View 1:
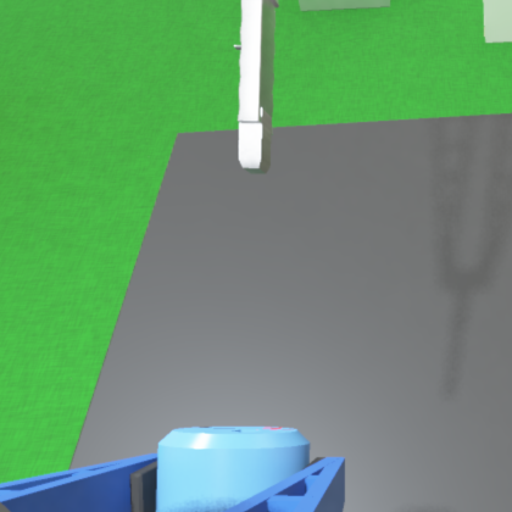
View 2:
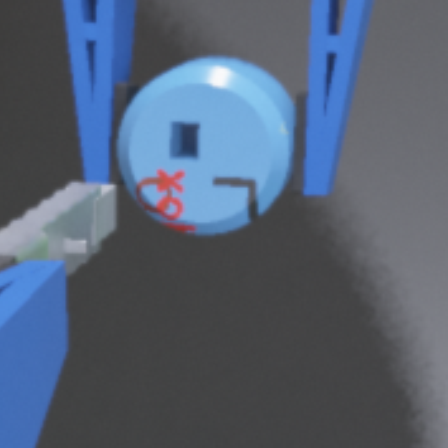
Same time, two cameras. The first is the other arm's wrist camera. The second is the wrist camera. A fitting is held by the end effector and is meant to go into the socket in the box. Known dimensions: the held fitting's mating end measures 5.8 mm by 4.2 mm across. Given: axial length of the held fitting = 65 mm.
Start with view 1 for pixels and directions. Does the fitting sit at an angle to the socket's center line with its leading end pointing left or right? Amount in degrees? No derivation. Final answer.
0.0 deg
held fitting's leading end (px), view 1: (254, 170)
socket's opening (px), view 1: (247, 430)
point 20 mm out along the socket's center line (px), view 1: (249, 328)
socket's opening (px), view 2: (184, 141)
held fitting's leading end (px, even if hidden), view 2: (102, 203)
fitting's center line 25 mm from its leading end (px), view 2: (45, 246)
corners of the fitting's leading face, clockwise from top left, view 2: (90, 187), (114, 188), (113, 220), (89, 219)
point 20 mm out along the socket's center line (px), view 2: (156, 162)
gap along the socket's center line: 51.0 mm
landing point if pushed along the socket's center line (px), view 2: (184, 141)
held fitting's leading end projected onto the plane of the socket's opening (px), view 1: (247, 430)
